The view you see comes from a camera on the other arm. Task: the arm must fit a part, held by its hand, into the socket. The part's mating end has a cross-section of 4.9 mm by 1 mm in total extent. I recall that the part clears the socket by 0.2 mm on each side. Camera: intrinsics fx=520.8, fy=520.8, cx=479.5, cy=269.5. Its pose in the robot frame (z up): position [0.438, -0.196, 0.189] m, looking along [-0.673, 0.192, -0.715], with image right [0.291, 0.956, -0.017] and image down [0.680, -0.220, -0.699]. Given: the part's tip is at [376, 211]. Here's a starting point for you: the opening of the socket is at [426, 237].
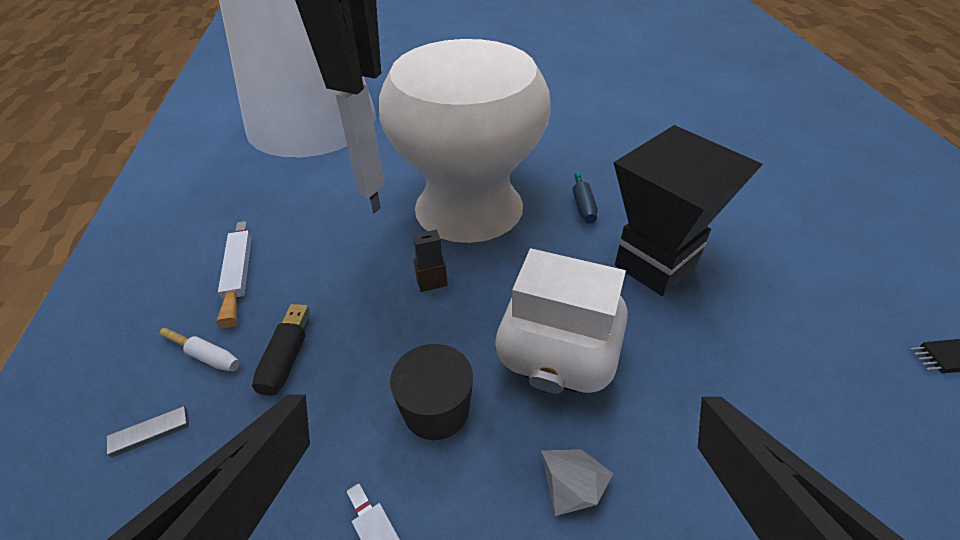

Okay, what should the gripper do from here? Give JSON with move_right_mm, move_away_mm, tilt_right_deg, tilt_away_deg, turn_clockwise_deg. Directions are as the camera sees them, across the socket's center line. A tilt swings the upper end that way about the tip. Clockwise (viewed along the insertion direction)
{"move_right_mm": 19.7, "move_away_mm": 0.0, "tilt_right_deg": 0, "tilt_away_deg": 0, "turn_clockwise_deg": 40}

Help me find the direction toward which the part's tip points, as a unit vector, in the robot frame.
[0.00, 0.00, -1.00]

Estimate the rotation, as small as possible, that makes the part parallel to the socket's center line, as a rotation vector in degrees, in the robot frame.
[0, 0, 0]
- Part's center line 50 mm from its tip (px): [353, 101]
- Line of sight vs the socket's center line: 48 degrees
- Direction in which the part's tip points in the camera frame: [0.02, 0.70, 0.71]
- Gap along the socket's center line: 18.9 mm
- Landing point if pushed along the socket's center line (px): [382, 243]
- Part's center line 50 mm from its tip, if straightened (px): [353, 101]
